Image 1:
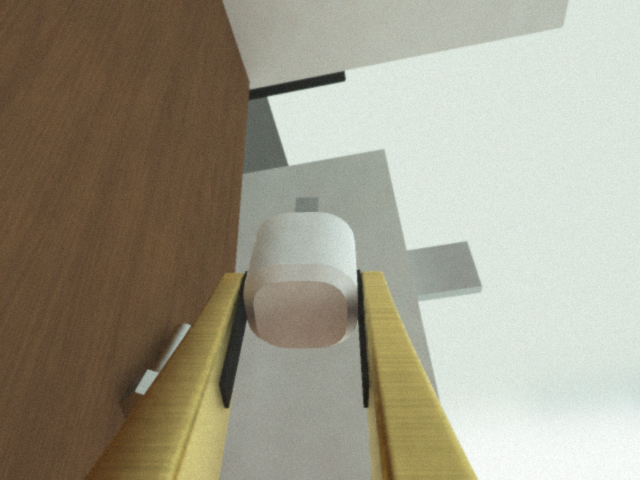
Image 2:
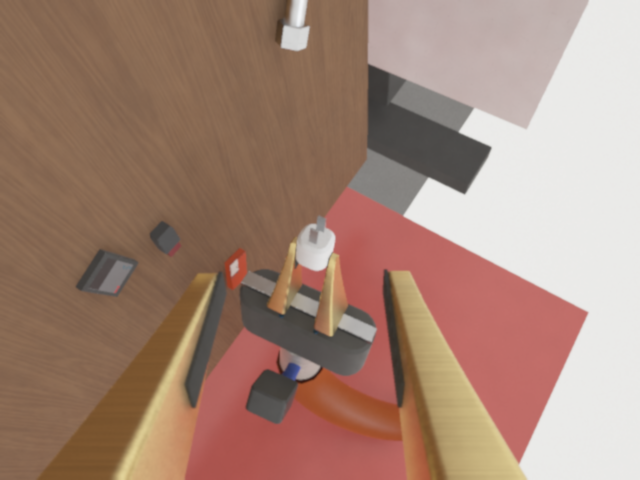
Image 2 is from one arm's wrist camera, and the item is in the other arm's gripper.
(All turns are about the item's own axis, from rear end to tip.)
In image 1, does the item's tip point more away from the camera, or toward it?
Away

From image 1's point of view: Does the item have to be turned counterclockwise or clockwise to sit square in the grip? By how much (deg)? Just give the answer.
0.0°
